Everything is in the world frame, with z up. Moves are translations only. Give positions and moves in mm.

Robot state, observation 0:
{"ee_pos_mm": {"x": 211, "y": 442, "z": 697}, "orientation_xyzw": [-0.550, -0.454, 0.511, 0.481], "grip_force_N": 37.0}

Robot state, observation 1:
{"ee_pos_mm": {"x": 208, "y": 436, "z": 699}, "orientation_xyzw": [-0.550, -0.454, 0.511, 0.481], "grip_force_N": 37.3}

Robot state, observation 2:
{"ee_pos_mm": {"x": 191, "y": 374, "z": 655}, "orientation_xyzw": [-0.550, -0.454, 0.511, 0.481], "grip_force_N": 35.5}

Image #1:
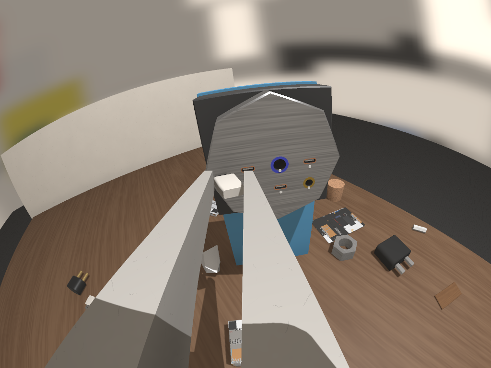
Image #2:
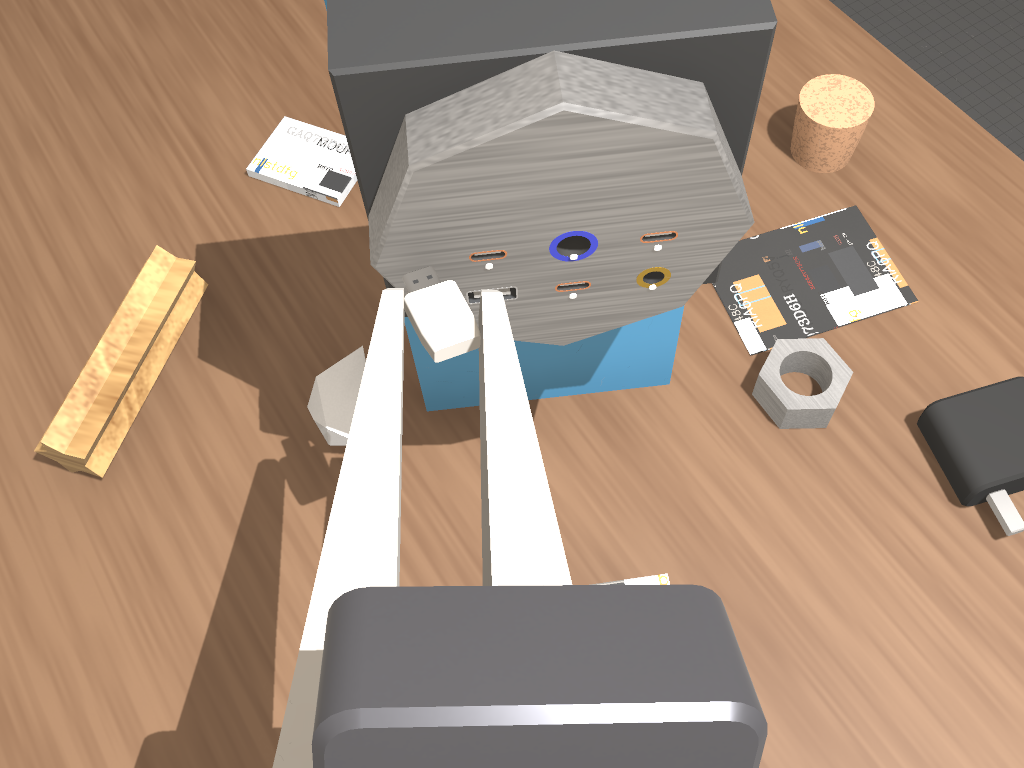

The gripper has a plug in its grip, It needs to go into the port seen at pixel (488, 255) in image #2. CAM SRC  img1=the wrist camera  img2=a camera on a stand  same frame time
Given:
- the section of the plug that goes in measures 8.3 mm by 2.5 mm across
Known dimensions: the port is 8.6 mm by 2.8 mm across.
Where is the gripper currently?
{"x": 191, "y": 374, "z": 655}
